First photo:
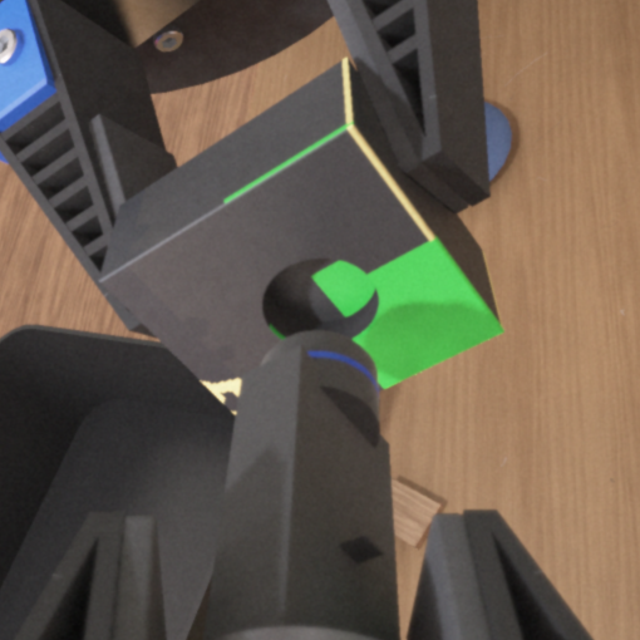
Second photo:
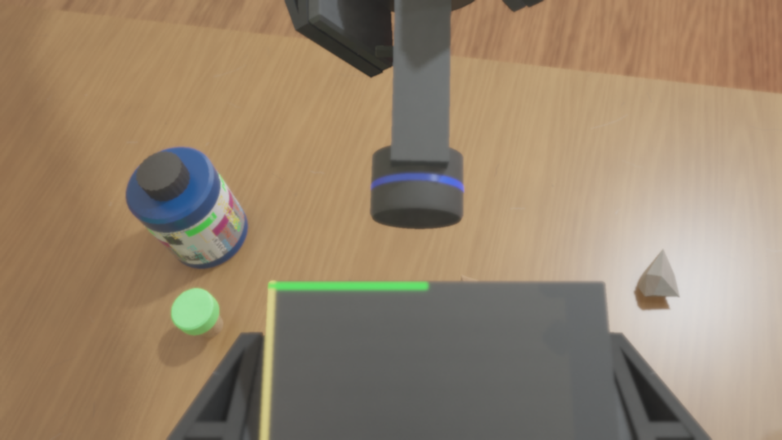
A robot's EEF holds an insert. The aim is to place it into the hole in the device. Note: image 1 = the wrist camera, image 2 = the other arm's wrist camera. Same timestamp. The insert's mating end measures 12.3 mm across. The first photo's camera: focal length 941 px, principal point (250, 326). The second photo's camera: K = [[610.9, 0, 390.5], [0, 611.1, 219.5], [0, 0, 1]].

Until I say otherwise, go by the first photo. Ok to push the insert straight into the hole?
Yes. It's lined up and straight, so push it straight in.
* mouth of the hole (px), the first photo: (320, 306)
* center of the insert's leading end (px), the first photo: (318, 373)
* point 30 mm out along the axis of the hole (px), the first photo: (324, 517)
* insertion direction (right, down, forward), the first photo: [0.05, -0.64, 0.77]
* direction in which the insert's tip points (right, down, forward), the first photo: [0.08, -0.64, 0.77]
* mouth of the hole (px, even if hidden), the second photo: (413, 302)
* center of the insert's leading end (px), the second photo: (416, 219)
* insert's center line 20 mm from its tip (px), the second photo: (419, 80)
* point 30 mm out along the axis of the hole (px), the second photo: (411, 87)
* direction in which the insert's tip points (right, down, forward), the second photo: [-0.03, 0.97, -0.24]
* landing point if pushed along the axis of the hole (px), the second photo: (417, 302)
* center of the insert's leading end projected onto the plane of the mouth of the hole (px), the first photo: (317, 308)
